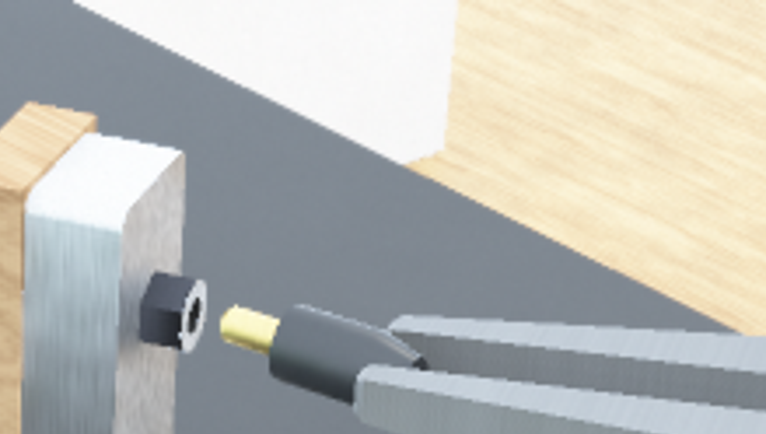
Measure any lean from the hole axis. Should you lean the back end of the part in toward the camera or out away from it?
away
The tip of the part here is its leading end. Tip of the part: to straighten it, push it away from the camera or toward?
Toward
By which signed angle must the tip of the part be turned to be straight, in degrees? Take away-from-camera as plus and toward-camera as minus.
-10.4°
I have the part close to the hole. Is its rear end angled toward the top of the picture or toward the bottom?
Bottom
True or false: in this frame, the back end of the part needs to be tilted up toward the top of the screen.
True
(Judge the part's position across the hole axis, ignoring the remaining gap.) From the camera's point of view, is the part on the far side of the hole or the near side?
The near side
